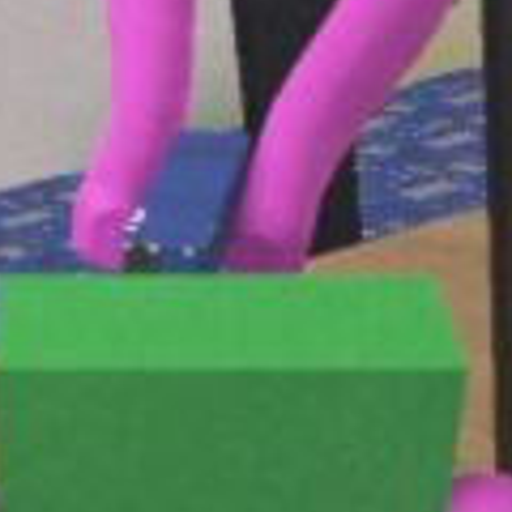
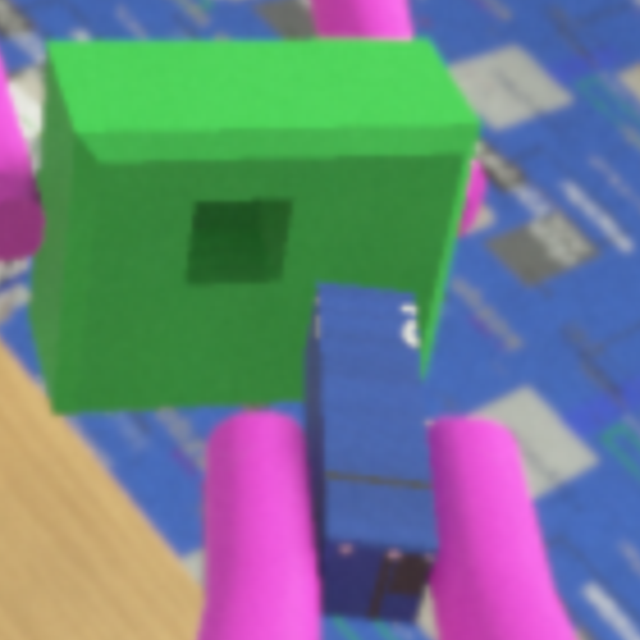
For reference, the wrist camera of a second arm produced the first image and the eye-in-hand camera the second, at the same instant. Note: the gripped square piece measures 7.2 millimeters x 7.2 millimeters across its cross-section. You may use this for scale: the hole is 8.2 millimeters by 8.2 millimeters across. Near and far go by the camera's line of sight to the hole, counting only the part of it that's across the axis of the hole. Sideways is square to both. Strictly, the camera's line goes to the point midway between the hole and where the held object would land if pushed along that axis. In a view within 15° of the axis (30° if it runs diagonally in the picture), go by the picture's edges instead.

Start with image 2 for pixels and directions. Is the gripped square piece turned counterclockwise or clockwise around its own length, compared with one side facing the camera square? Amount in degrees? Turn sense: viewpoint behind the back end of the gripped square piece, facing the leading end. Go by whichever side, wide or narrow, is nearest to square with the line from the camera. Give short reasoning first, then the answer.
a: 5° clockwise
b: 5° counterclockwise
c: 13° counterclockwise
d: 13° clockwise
Across its leading end, its midline runs from (310, 316) to (403, 328)
Square to the camera, that would run from (310, 325) to (404, 319)
So it's rolled about 13° clockwise
Final answer: d
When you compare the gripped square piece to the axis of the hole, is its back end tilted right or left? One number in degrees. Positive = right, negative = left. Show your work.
Leading end at (357, 322)
20 mm back along its center line: (368, 503)
If it were straight, that would be at (439, 497)
The difference has a component of 67.6 px left
At about 14.68 px/mm, that's 67.6 / 14.68 = 4.6 mm
Its back end leans asin(4.6 / 20) = 13° that way, so its leading end points right
Final answer: -13
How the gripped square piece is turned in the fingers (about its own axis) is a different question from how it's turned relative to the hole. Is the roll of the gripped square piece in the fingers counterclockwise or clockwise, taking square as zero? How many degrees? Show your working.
Across its leading end, its midline runs from (310, 316) to (403, 328)
Square in the fingers, that would run from (310, 320) to (404, 324)
So it's rolled about 6° clockwise
Final answer: 6° clockwise
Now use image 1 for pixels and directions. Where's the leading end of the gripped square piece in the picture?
(161, 280)
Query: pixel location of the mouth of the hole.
(243, 372)
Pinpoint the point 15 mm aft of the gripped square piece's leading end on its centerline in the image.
(191, 213)
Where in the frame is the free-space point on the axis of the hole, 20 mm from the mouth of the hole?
(223, 260)
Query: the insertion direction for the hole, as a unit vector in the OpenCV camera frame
[0.00, 0.53, -0.85]
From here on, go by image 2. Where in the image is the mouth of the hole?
(238, 242)
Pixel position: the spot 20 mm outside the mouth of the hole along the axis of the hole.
(302, 397)
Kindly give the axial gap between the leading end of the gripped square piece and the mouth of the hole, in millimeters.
13.3
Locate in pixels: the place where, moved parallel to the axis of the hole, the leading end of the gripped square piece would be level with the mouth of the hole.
(311, 225)
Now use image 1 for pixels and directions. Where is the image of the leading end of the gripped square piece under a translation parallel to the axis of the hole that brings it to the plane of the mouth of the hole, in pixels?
(169, 357)
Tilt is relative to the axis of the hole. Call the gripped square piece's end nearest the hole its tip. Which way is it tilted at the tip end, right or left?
left
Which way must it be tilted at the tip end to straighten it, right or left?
right
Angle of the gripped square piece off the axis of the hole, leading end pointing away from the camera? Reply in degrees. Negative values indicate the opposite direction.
-4
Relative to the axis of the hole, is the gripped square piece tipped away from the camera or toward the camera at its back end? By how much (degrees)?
4° away
